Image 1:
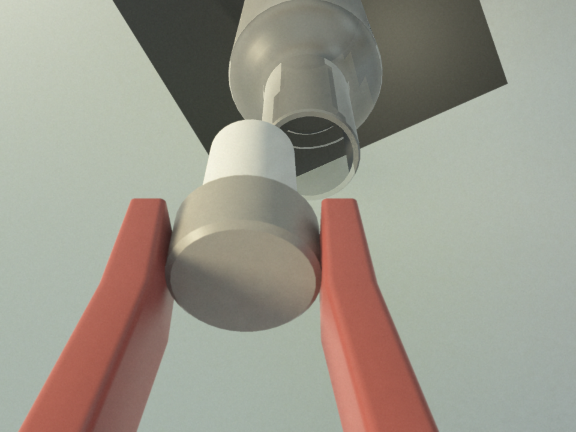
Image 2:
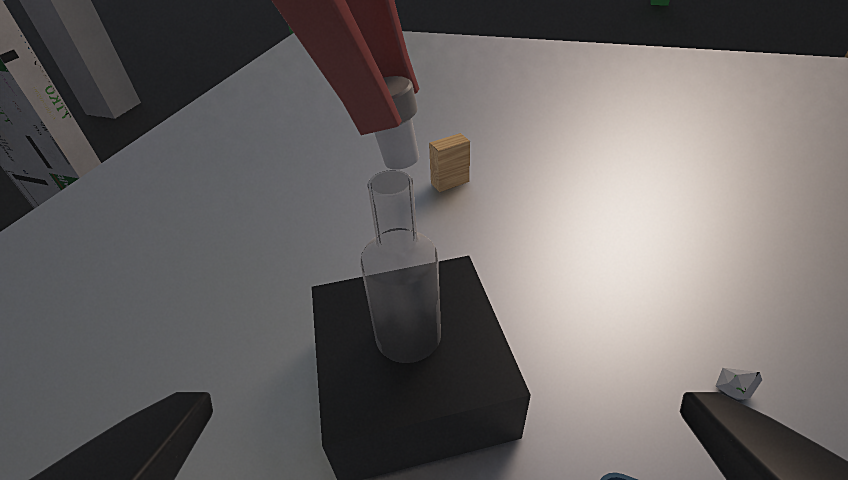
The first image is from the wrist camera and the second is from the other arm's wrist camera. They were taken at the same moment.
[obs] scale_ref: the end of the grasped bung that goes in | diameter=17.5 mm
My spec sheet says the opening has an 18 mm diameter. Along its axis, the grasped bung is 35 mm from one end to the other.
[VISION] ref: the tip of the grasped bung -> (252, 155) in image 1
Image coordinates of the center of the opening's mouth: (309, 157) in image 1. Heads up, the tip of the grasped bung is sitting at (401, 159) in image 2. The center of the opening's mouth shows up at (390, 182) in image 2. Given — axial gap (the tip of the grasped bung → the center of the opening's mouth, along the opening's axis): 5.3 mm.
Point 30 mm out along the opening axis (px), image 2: (383, 122)
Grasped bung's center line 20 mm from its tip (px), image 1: (247, 221)
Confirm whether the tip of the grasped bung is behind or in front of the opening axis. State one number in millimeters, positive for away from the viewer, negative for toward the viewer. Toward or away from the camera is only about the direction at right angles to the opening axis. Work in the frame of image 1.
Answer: -2.5
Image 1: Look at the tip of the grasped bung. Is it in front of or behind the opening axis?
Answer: In front
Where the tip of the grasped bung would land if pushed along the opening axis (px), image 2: (402, 169)
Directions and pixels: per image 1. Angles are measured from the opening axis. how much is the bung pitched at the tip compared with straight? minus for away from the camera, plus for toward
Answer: +9°
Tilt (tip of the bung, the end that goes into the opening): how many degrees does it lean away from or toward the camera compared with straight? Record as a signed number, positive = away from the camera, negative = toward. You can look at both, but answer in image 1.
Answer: -9°
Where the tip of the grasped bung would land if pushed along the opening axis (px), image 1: (253, 144)
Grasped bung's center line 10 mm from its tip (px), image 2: (396, 140)
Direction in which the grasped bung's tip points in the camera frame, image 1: [0.00, -0.64, 0.76]
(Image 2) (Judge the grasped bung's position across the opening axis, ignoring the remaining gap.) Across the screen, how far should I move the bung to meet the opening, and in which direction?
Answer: 6.5 mm to the left
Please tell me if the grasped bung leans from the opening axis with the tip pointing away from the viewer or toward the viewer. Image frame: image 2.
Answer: Toward
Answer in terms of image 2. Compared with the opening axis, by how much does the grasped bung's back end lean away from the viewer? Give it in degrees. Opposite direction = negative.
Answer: 3
